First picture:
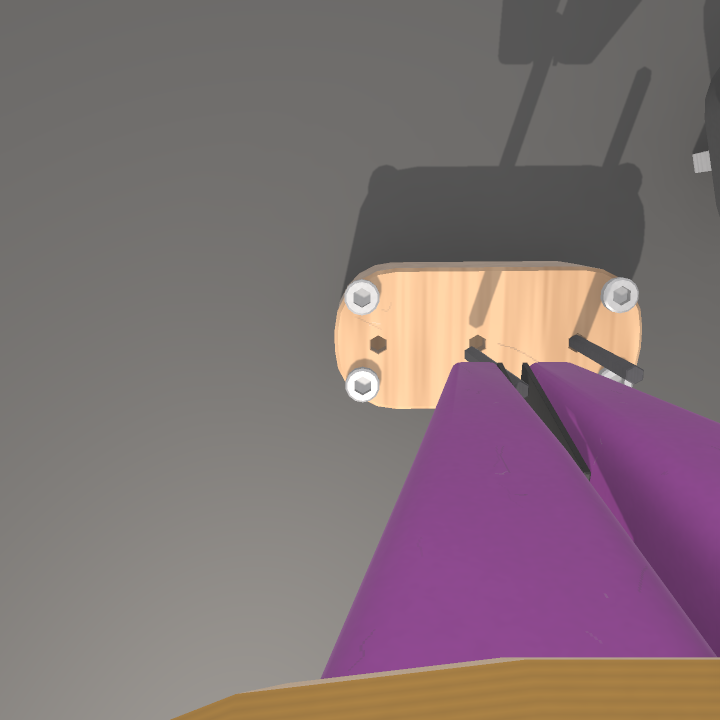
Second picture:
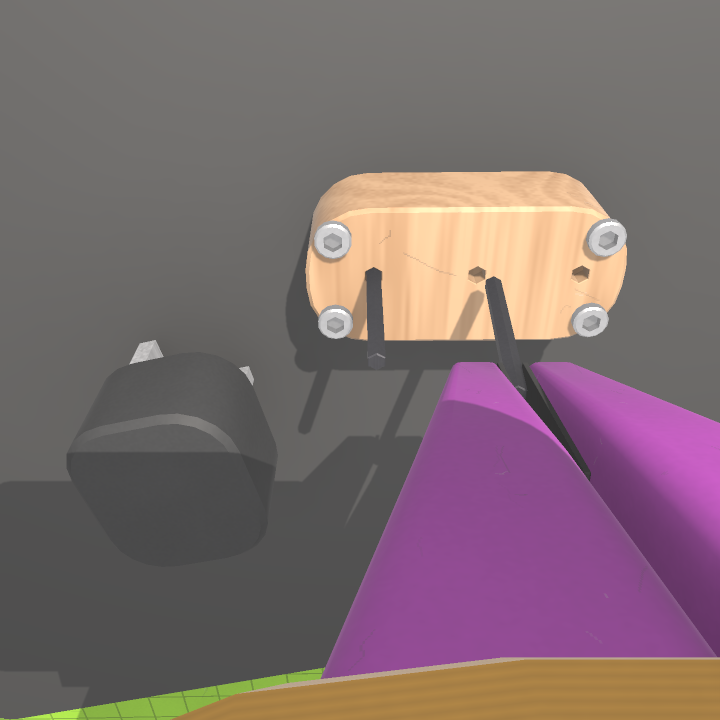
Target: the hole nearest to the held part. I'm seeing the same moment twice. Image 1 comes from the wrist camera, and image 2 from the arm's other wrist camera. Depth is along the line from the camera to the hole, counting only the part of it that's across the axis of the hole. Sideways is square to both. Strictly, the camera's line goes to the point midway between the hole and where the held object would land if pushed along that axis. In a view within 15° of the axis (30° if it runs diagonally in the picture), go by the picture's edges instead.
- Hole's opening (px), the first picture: (477, 343)
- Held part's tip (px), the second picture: (492, 283)
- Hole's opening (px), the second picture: (476, 275)
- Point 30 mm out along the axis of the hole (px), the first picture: (509, 376)
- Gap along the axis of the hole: 5.3 mm
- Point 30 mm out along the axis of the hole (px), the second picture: (504, 363)
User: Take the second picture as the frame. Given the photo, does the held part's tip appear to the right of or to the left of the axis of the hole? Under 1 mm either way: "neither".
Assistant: Right
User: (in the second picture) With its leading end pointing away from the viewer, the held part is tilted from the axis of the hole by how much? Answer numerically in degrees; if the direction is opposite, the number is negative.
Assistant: 0
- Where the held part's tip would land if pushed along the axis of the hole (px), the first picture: (467, 349)
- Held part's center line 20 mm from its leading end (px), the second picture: (506, 343)
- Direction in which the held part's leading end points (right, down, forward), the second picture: [0.05, -0.57, 0.82]
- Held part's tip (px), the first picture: (471, 354)
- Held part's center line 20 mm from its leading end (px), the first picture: (497, 373)
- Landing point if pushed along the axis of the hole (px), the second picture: (488, 270)
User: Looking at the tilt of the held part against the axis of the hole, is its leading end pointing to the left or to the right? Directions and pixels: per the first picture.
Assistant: Left
